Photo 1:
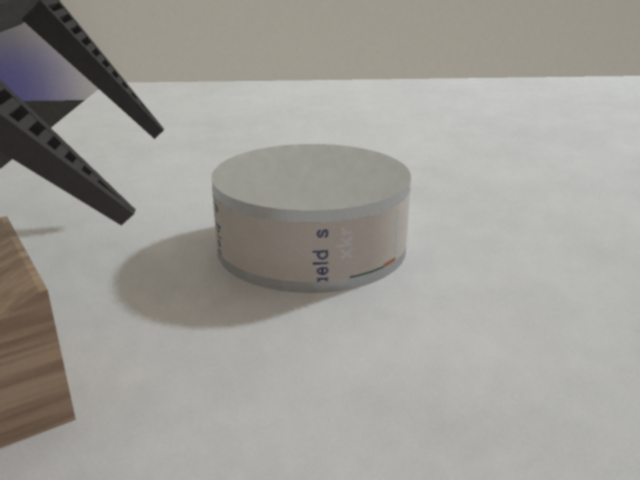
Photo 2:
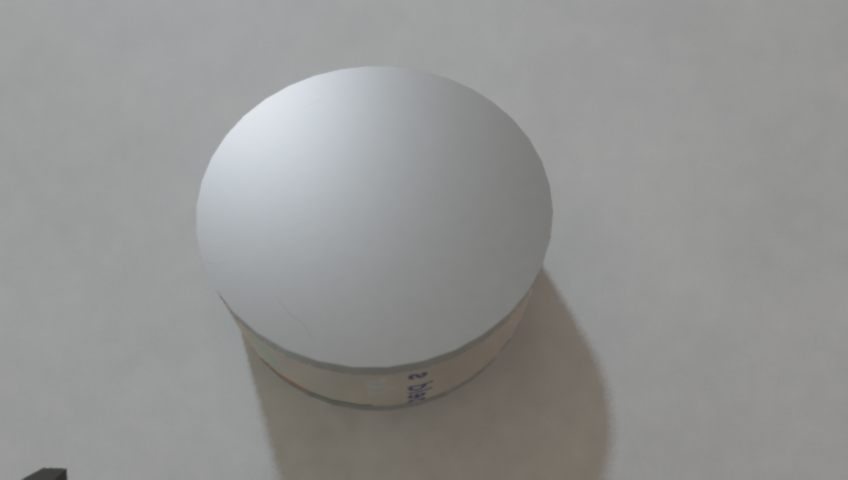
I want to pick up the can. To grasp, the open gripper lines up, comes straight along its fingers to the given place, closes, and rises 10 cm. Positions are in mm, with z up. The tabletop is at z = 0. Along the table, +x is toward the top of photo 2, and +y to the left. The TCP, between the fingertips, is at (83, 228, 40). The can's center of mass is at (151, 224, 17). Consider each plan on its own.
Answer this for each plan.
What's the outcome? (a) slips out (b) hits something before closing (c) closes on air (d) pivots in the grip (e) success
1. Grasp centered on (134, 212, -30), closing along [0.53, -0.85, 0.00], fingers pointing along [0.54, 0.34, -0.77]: b
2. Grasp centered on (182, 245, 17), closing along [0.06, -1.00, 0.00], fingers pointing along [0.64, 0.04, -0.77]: b
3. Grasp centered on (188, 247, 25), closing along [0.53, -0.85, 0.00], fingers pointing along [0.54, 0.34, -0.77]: a
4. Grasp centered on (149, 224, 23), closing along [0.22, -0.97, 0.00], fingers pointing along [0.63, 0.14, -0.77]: e
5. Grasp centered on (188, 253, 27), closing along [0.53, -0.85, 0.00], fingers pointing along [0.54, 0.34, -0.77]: a
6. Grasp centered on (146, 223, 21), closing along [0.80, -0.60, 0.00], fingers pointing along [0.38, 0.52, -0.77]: e
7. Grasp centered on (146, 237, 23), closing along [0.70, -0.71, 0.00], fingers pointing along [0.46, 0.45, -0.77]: b
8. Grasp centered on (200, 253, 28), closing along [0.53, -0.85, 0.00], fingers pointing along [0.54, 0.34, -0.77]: c
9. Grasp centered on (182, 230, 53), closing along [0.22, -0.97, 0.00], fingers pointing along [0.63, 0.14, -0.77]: c
